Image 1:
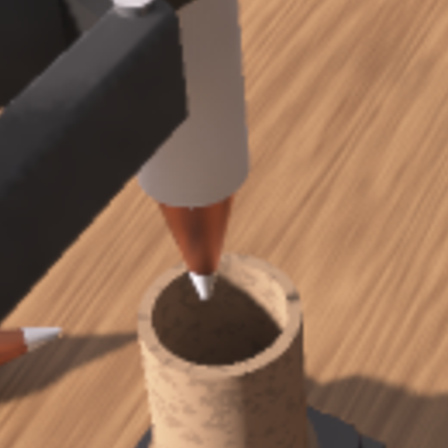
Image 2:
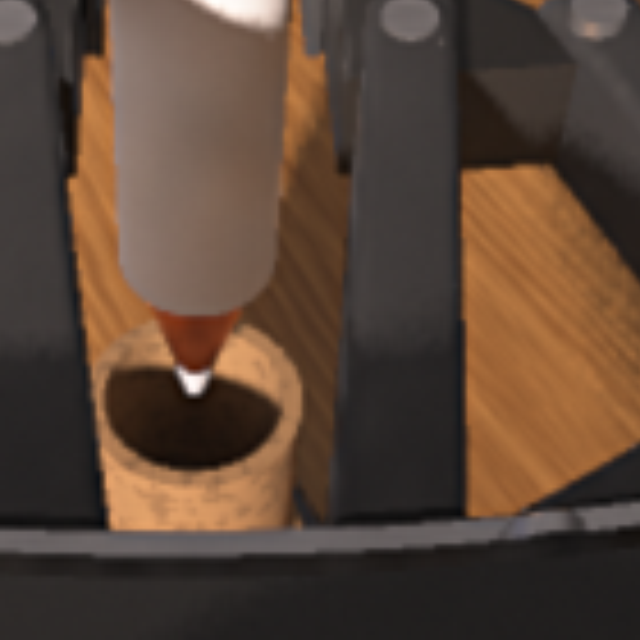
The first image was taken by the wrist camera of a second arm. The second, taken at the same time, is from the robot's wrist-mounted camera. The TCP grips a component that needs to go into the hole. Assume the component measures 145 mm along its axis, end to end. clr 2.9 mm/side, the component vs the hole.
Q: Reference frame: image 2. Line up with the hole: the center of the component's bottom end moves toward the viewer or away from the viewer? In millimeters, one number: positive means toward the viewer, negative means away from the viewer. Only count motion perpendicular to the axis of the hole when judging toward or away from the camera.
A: -2.5
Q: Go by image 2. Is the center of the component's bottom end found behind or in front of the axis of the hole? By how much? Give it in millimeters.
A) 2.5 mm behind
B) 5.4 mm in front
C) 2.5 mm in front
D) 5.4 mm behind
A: C
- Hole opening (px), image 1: (220, 313)
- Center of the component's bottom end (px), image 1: (206, 294)
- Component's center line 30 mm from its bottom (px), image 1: (192, 165)
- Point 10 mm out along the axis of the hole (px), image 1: (216, 273)
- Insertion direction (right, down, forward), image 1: [-0.02, 0.73, 0.68]
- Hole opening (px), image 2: (193, 398)
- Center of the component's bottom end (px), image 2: (195, 387)
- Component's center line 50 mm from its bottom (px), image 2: (199, 142)
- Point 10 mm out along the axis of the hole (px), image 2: (194, 358)
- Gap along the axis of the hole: 6.7 mm
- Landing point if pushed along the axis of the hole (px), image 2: (194, 413)
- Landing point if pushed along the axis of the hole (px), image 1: (208, 320)
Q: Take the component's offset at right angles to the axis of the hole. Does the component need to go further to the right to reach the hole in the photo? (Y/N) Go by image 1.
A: Y
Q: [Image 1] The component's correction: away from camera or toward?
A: Away from the camera.
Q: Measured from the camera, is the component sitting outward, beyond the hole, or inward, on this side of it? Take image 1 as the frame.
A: Inward
